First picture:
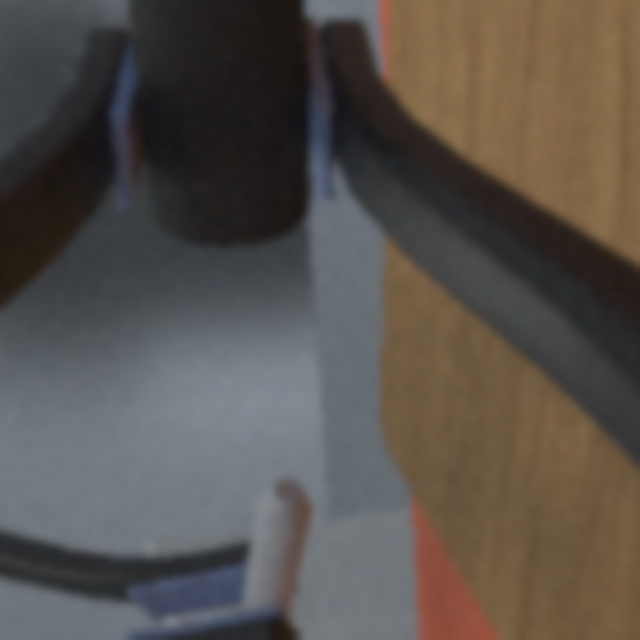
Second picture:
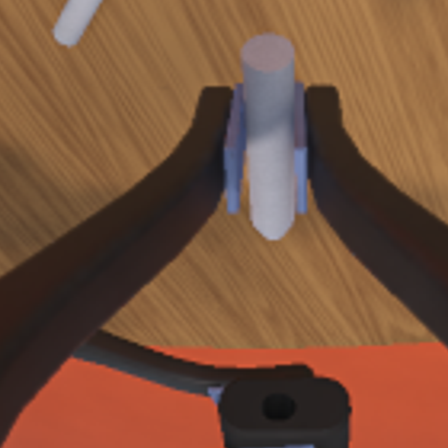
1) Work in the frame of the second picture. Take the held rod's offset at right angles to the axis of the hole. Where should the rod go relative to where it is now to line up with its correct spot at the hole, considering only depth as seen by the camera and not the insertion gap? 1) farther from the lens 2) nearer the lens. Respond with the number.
2
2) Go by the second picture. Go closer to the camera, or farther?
Closer.
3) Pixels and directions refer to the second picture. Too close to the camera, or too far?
Too far.
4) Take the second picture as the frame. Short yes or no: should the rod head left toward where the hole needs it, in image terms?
Yes
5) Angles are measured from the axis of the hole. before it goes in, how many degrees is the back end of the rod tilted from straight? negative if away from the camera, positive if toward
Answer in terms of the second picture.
+8°
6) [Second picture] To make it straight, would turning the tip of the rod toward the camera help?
Yes
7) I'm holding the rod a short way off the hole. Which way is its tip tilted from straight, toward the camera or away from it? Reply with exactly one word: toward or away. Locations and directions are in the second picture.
away
